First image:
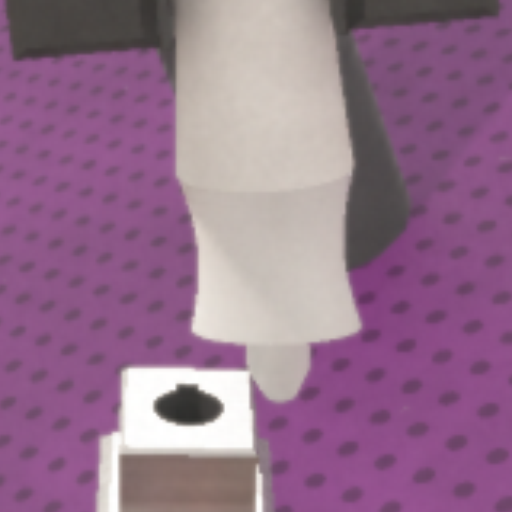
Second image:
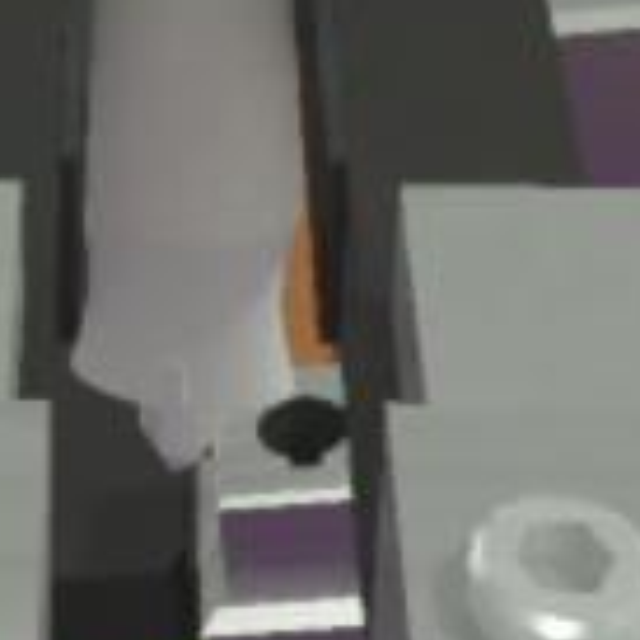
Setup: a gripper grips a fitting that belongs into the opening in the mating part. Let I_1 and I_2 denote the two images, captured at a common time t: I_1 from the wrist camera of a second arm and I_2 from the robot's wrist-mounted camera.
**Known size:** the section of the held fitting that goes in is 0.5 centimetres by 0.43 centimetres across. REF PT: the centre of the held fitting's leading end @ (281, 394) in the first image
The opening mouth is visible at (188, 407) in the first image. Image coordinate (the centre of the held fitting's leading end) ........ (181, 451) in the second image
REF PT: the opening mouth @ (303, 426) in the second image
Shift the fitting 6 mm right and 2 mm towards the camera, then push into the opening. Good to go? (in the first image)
No. That move goes the wrong way. Swing the fitting's back end 7° right and 4° towards the camera, pivoting on its tip. Roll it 10° counterclockwise, as seen from its back end. Move the fitting 6 mm left and 2 mm towards the camera. Then push it straight in.
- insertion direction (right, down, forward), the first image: [-0.01, 0.86, 0.51]
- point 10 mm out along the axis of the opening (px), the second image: (287, 266)
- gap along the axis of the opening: 0 mm
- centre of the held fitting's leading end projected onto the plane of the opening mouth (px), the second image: (181, 455)
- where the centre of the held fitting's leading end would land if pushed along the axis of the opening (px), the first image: (280, 397)
